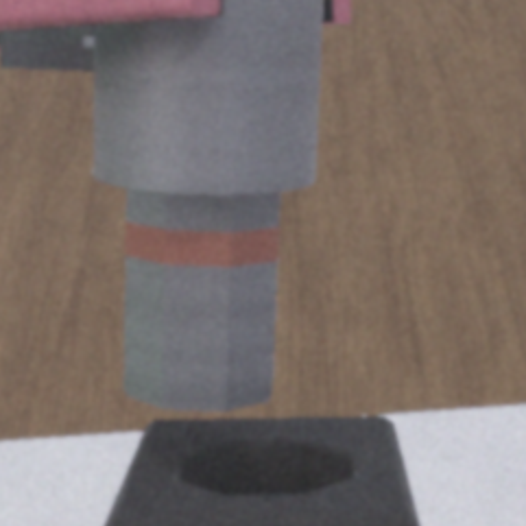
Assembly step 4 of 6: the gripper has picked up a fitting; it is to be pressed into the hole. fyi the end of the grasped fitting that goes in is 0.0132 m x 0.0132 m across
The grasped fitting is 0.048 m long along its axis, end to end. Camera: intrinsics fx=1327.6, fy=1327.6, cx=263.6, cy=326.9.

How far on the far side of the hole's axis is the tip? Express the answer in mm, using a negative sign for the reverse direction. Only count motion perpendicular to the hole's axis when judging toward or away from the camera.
+6.3
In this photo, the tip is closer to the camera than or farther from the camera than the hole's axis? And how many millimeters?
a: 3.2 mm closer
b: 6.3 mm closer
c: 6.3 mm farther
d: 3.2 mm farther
c
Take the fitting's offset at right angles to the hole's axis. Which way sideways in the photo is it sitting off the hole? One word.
left
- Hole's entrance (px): (265, 465)
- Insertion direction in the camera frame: [0.02, 0.98, 0.20]
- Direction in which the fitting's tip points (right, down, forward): [-0.04, 0.98, 0.21]
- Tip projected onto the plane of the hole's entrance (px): (201, 446)
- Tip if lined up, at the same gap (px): (264, 407)
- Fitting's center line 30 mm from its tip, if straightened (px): (188, 55)
